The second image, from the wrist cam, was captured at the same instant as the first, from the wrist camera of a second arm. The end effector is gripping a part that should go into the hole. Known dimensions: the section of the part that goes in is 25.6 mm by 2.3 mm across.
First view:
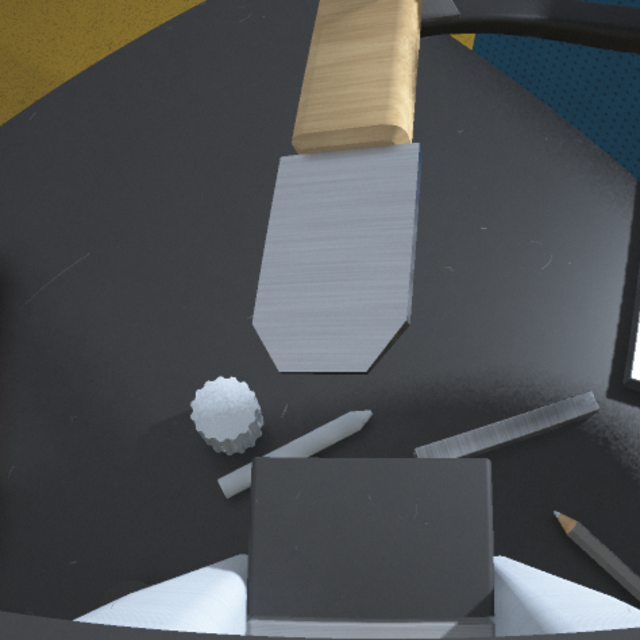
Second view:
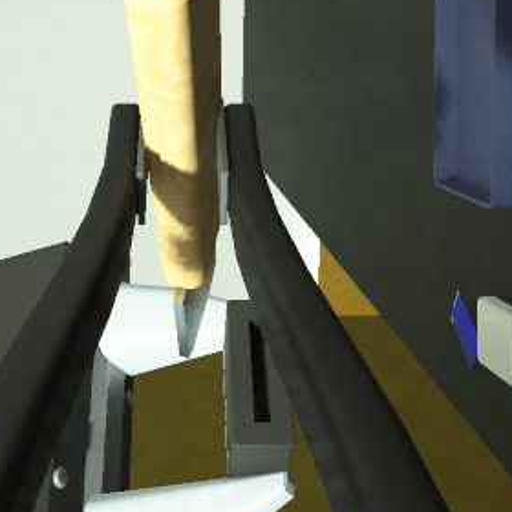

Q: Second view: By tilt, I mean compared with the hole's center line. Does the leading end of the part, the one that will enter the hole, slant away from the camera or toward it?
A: away

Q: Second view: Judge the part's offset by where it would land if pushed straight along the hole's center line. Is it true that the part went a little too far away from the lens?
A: Yes

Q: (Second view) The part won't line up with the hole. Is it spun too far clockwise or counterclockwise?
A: It's spun 16° too far clockwise.

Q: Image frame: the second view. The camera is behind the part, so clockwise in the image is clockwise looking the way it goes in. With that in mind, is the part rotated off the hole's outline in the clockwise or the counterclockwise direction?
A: It's rotated off in the clockwise direction.

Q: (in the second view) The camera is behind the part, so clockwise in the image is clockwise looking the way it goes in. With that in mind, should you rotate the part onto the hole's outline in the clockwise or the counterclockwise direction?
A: Rotate it in the counterclockwise direction.

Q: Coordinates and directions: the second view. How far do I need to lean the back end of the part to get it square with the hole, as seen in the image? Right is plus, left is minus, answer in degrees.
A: 2°

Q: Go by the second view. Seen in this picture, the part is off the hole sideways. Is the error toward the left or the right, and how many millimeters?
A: Toward the left, 16.2 mm

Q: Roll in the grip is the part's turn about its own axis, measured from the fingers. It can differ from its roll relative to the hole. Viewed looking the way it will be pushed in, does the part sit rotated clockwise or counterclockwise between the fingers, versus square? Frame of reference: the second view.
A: clockwise

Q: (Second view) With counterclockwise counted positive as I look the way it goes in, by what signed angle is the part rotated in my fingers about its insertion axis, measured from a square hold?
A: -16°

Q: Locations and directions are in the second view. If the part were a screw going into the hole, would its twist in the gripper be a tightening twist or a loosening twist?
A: It would be a tightening twist of 16 degrees.
